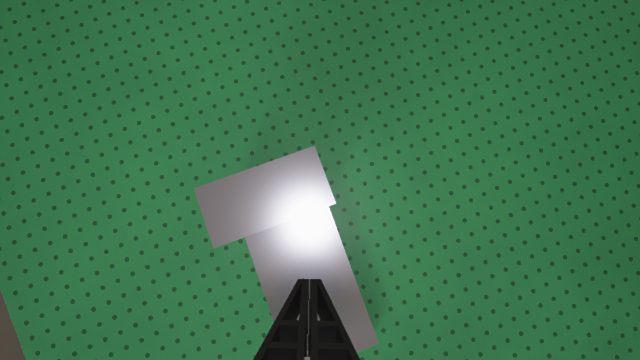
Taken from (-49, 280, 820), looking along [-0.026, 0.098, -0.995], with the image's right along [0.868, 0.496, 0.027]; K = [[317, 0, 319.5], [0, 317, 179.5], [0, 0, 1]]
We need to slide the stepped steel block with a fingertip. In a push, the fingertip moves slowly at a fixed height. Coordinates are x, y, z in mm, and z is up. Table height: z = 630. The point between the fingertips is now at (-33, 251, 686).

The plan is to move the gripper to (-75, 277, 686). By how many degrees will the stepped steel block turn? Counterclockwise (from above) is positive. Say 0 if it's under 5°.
0

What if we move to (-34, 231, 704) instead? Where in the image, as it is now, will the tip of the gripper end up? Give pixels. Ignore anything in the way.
(278, 354)

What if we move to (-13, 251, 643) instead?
(342, 291)
